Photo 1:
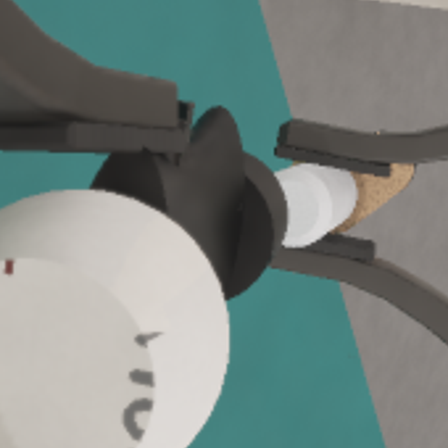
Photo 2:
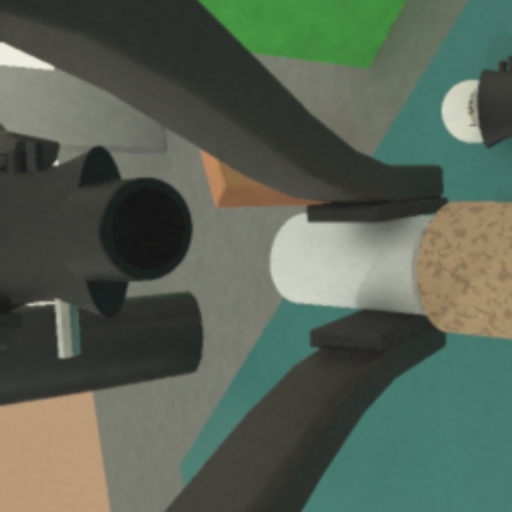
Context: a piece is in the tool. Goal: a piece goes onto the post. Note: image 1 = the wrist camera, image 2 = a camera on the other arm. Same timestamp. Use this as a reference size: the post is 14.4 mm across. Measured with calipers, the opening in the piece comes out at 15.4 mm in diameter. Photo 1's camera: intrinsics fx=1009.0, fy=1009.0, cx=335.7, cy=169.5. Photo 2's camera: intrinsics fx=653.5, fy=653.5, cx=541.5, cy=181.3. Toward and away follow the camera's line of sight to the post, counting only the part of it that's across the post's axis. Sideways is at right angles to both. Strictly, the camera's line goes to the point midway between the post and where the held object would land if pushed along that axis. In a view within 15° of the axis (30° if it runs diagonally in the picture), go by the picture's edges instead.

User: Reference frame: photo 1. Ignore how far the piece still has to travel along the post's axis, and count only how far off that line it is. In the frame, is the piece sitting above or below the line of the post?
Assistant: Above
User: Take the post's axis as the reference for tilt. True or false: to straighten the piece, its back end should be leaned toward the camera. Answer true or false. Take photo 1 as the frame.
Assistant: false
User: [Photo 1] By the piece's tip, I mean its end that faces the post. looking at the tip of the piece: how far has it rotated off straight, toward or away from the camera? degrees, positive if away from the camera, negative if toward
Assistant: +2°
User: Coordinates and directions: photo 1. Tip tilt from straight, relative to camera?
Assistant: 2° away from the camera.
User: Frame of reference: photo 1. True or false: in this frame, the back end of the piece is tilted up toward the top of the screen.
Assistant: False
